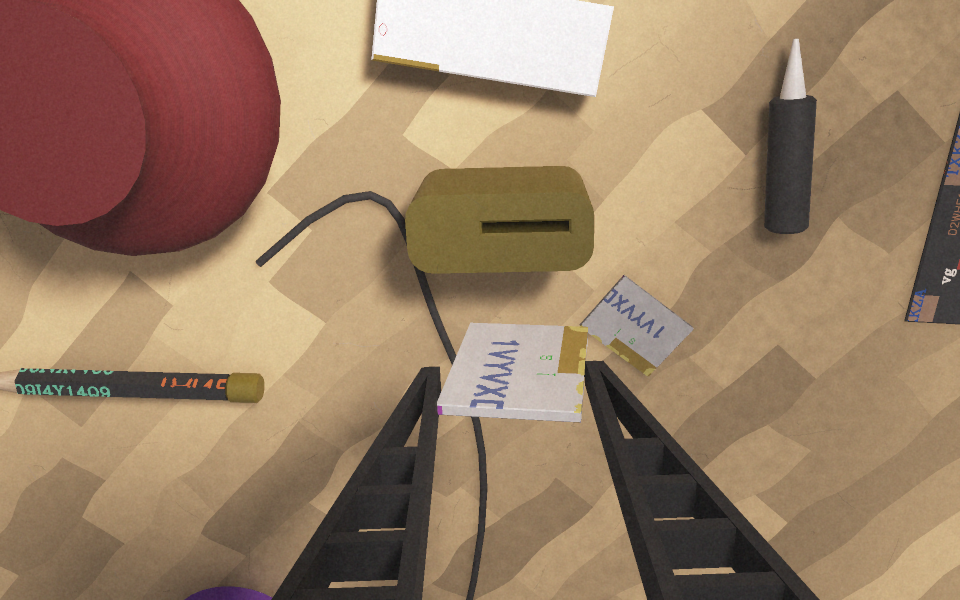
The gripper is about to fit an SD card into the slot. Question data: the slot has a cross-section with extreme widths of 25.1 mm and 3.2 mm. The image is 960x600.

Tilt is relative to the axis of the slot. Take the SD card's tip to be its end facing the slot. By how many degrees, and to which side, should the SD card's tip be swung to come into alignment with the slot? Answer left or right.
7.0 degrees, left
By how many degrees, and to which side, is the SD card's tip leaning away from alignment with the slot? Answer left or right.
7.0 degrees, right
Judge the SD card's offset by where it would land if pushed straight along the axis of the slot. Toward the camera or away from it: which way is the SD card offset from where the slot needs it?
Away
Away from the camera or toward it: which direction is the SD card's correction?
Toward the camera.
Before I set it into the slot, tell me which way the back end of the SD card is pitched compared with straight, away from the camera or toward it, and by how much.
Away from the camera by 2.0°
